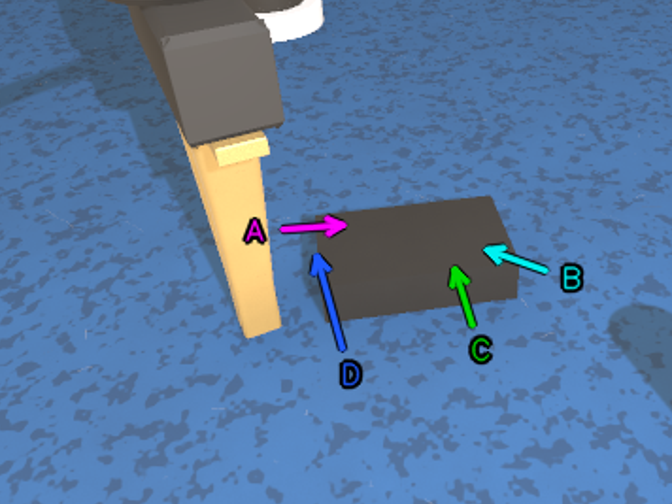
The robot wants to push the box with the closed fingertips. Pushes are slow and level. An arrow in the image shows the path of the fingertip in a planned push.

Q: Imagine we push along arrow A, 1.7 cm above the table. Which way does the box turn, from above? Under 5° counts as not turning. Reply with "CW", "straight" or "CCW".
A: CW
